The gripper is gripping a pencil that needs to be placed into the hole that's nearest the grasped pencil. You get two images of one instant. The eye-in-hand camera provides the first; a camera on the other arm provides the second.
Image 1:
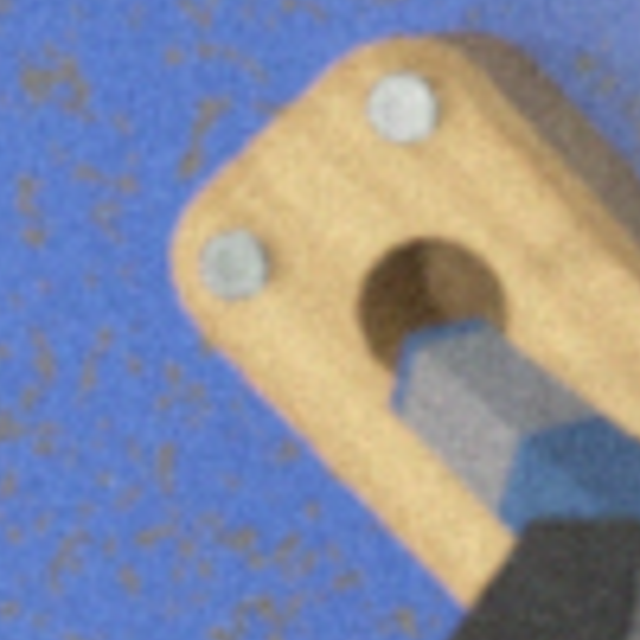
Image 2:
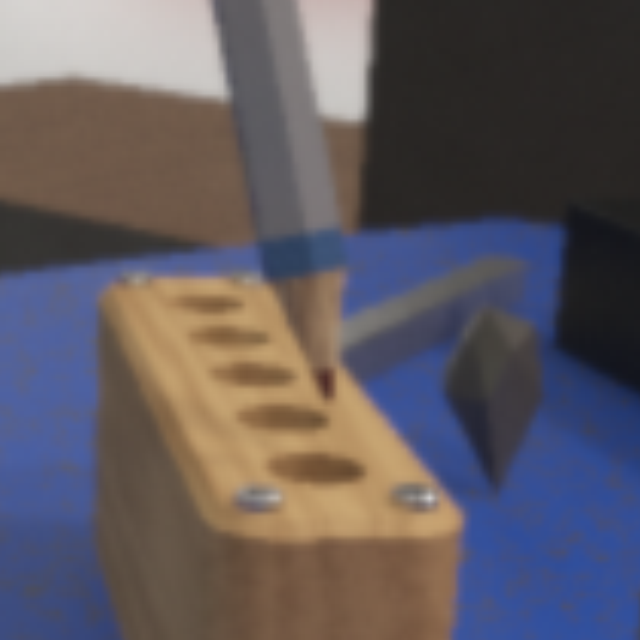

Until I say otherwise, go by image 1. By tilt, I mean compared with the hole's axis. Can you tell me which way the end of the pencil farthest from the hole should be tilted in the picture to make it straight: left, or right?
Left
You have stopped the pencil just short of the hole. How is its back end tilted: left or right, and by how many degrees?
Right, 17.2°
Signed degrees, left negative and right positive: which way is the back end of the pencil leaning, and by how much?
+17.2°
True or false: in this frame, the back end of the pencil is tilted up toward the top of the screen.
False
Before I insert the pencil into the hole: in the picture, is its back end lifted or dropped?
Dropped
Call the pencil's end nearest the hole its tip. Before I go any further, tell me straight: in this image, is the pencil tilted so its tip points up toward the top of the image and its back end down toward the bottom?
Yes
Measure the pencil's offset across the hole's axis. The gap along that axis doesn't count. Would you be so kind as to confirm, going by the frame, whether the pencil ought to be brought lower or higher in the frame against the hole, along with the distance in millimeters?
Higher, 2 mm
